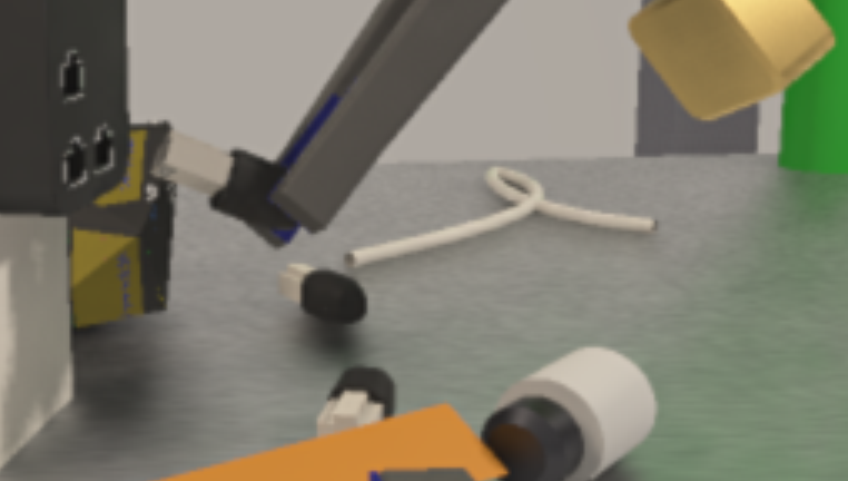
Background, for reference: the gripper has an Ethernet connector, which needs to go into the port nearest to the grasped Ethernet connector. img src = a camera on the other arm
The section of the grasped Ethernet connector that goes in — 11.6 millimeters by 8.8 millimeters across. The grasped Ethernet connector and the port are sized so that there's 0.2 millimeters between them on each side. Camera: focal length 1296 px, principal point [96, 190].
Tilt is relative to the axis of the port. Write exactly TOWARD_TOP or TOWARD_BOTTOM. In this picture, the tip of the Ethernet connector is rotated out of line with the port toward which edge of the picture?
TOWARD_TOP
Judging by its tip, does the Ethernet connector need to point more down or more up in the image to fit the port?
down
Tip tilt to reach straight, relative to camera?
27° away from the camera.
